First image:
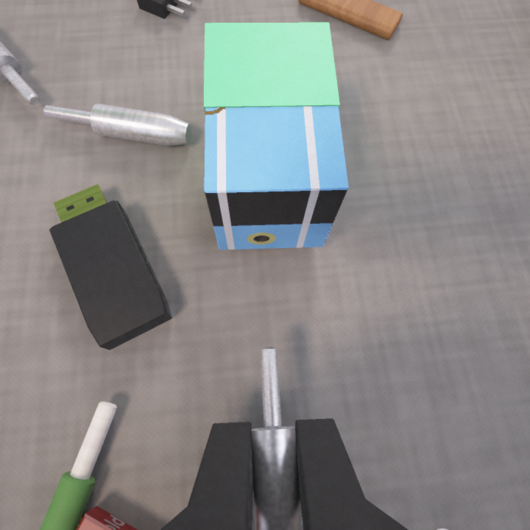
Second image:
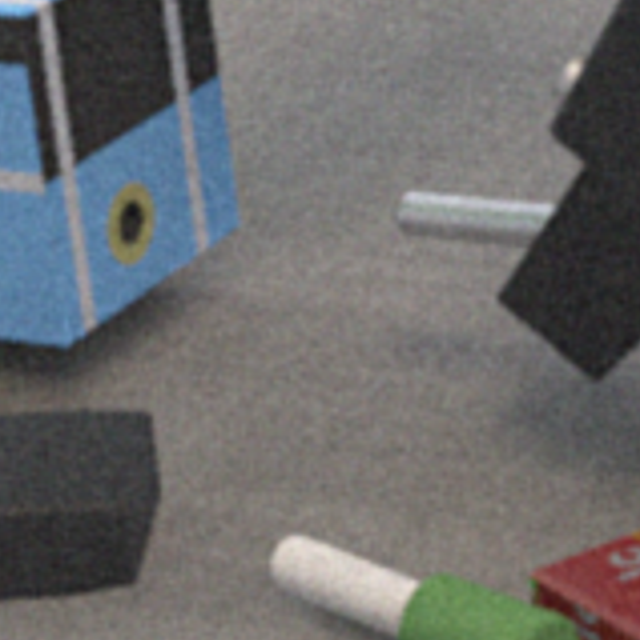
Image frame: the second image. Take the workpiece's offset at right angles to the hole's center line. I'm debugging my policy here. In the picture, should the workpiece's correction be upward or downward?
Downward

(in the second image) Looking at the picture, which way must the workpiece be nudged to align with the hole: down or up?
Down

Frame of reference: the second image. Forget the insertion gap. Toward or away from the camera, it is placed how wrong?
Too much toward the camera

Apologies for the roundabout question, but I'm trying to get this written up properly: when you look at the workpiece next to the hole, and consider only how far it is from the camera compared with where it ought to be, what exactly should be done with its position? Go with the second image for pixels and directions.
Move it farther from the camera

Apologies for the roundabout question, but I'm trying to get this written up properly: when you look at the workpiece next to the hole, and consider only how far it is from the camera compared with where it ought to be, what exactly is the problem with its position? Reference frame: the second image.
It's too close to the camera
